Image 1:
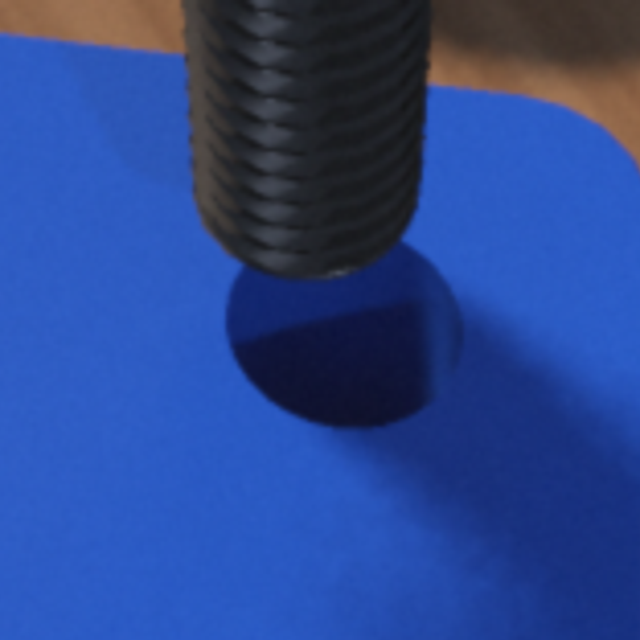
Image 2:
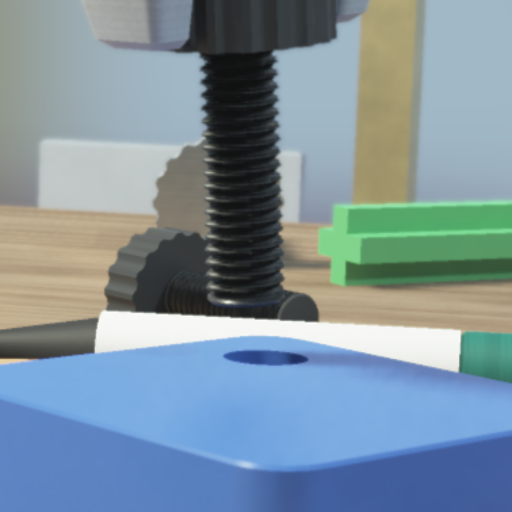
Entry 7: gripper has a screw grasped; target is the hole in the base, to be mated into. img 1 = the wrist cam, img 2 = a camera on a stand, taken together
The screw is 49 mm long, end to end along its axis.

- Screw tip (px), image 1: (307, 189)
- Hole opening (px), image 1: (344, 325)
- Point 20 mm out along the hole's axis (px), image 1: (394, 78)
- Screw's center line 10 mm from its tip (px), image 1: (307, 59)
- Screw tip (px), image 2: (246, 299)
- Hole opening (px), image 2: (265, 357)
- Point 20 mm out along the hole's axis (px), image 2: (271, 226)
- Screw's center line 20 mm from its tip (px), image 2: (241, 167)
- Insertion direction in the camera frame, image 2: [-0.03, 0.99, 0.16]
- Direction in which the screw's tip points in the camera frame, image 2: [0.04, 0.97, 0.23]
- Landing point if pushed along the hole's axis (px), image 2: (243, 357)
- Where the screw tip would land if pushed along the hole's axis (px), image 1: (289, 294)
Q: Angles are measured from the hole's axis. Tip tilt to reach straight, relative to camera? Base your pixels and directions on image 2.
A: 4.9° toward the camera.
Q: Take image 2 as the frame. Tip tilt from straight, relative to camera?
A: 4.9° away from the camera.
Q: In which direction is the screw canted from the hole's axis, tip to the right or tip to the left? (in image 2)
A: Right
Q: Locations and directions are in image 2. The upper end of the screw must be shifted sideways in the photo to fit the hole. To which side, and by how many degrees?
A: Right, 3.9°
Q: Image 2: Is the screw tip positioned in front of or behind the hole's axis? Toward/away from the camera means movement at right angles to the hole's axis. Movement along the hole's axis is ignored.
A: In front
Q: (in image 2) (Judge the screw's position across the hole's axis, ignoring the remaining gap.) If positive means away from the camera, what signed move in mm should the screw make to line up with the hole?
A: +1 mm
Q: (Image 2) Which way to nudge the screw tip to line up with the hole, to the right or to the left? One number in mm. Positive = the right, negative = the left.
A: 3
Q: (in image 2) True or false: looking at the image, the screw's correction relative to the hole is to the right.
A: True
